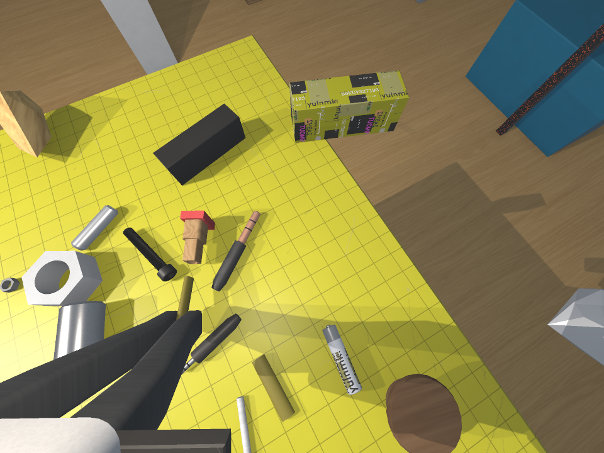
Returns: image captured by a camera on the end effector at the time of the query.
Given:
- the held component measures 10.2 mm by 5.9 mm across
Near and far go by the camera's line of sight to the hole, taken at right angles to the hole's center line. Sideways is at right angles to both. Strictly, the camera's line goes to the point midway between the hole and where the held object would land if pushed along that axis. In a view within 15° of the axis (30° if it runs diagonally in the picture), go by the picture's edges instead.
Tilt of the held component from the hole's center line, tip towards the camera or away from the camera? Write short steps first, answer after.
If it were straight, the held component would be seen about 82° from end-on
It's seen about 73° from end-on
Its rear end leans 82 - 73 = 9° towards the camera, so its tip points away from the camera
So: away
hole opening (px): (192, 262)
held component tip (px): (189, 278)
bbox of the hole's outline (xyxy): [186, 260, 197, 263]
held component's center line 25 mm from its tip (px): (182, 313)
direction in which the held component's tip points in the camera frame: [-0.03, -0.88, 0.47]
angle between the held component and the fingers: 62°
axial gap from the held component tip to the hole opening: 12.1 mm
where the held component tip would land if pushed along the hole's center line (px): (191, 261)
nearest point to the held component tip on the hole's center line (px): (190, 278)
